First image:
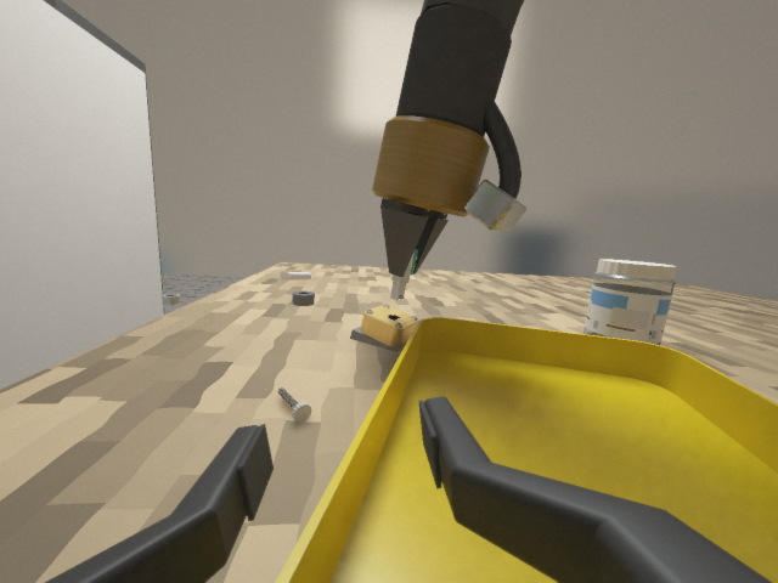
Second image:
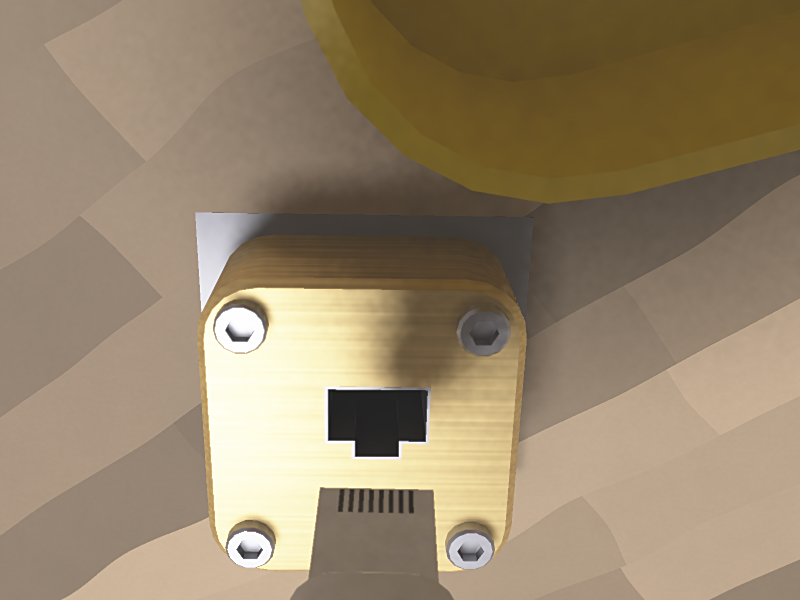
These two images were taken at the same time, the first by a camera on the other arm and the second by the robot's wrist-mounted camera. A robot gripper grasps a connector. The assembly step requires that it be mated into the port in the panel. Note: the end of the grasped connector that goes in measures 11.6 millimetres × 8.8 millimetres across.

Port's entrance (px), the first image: (394, 317)
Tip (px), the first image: (397, 298)
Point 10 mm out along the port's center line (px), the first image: (396, 307)
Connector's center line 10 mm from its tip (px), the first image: (399, 287)
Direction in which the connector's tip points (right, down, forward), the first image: [-0.16, 0.96, 0.23]
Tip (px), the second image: (376, 512)
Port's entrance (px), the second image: (377, 415)
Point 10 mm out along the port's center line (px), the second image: (377, 459)
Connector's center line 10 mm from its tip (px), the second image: (373, 583)
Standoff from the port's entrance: 1.75 cm
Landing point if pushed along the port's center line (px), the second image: (376, 428)
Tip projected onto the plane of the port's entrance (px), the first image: (392, 316)

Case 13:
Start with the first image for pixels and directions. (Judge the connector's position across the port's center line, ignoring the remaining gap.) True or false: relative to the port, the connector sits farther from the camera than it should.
True

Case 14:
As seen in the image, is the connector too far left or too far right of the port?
Too far left

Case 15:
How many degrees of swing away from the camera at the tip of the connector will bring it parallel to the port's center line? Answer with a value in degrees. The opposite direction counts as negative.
+3

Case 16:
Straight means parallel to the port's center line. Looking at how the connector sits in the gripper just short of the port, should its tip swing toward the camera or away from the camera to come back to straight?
Its tip should swing 3° away from the camera.

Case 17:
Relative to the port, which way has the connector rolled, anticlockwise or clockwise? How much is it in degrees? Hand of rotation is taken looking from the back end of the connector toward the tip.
0°
